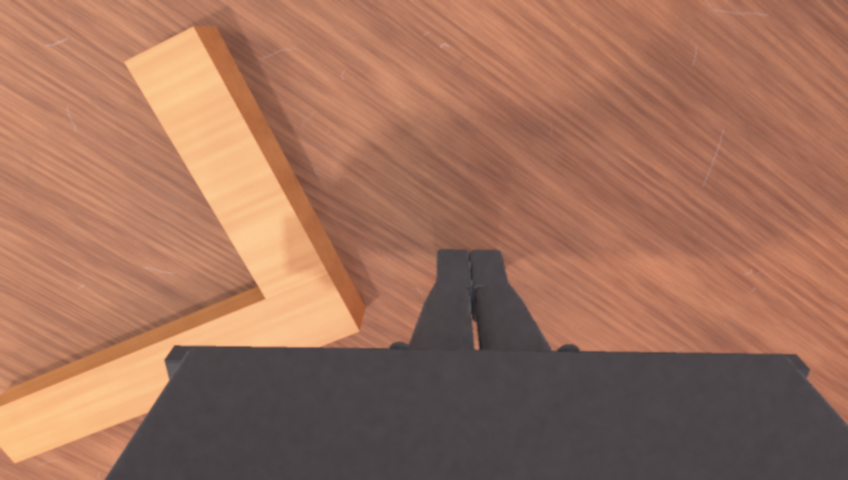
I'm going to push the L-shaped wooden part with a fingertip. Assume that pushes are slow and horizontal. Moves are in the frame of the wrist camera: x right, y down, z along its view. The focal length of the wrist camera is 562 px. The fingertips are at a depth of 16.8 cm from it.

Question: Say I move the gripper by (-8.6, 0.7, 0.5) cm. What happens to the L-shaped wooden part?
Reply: It slides along with almost no turn.
